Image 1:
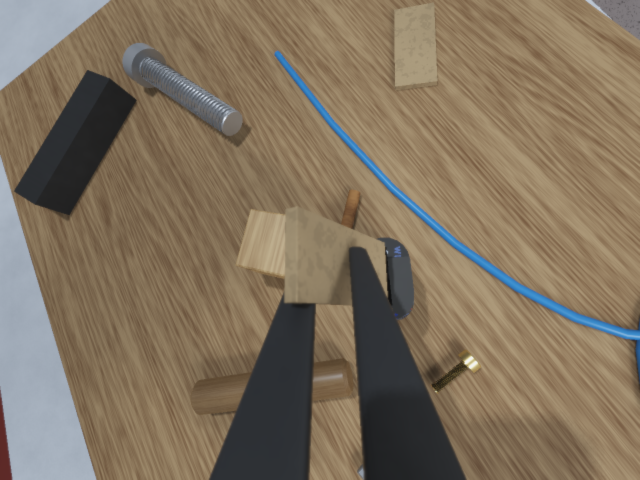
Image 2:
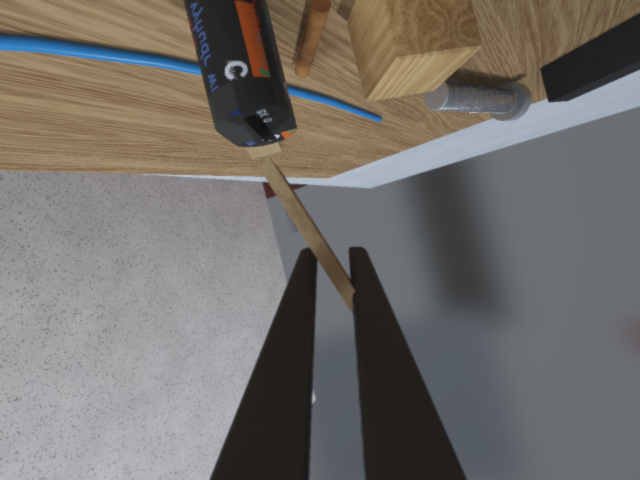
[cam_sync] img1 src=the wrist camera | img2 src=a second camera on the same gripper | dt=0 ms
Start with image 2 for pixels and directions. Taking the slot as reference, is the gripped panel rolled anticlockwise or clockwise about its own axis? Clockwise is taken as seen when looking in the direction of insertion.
clockwise

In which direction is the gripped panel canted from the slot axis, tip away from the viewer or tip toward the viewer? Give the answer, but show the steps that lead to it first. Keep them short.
If it were straight, the gripped panel would be seen about 77° from end-on
It's seen about 74° from end-on
Its rear end leans 77 - 74 = 3° toward the viewer, so its tip points away from the viewer
Answer: away

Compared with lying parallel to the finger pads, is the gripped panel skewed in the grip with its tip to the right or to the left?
left

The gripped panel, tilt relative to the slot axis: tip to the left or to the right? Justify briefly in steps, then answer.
Tip at (270, 168)
50 mm back along its center line: (349, 291)
If it were straight, that would be at (305, 309)
The difference has a component of 46.4 px to the right
At about 2.91 px/mm, that's 46.4 / 2.91 = 15.9 mm
Its rear end leans asin(15.9 / 50) = 19° that way, so its tip points to the left
Answer: left
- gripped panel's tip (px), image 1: (381, 274)
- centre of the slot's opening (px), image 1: (384, 276)
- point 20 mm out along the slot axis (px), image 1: (380, 270)
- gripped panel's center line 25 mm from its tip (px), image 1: (354, 268)
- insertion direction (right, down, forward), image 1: [0.25, 0.22, 0.94]
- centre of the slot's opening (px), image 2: (261, 129)
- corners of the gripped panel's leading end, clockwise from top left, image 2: (256, 163), (268, 155), (282, 173), (272, 179)
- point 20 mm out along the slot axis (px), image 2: (275, 185)
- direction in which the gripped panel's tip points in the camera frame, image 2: [-0.54, -0.84, 0.03]
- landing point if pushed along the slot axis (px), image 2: (261, 128)
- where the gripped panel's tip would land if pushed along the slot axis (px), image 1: (384, 278)
